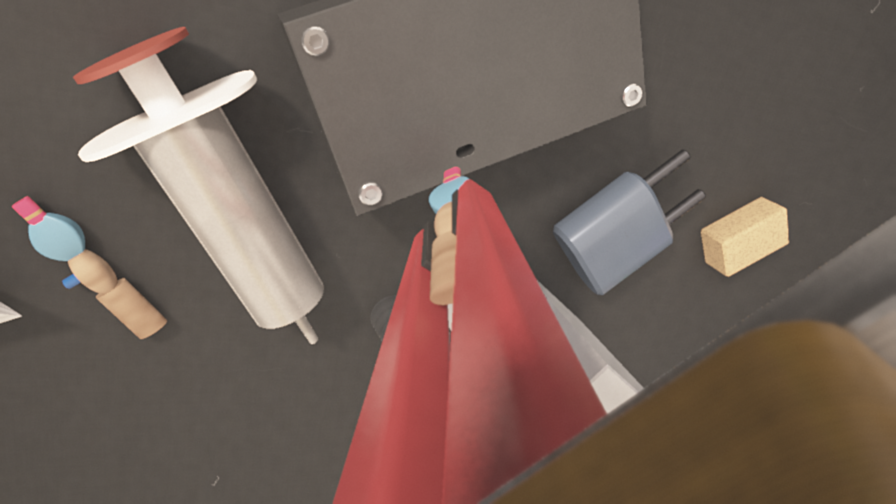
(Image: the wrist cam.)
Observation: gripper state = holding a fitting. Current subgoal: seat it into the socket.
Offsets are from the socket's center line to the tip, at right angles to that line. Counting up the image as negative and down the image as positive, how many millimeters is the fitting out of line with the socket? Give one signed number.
+3.5 mm
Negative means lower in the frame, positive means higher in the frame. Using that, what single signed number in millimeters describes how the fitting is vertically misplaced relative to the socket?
-3.5 mm
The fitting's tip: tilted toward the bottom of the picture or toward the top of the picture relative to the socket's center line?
Up
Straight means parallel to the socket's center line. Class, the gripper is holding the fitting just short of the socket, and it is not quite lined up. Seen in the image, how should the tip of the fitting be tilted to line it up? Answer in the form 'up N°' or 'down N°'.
down 8°
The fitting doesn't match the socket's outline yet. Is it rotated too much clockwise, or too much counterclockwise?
It's rotated too much counterclockwise.
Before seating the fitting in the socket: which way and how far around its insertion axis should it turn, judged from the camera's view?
clockwise 12°
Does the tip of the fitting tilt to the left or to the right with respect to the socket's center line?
Right
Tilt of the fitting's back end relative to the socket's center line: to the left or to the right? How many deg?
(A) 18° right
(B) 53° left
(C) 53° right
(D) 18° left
D
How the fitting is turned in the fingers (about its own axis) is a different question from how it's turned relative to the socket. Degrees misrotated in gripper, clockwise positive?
+27°
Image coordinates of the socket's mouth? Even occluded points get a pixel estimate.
(465, 151)
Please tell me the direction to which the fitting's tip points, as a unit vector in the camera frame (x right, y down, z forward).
[0.01, -0.59, 0.81]
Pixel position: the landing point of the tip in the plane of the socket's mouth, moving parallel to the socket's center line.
(445, 165)
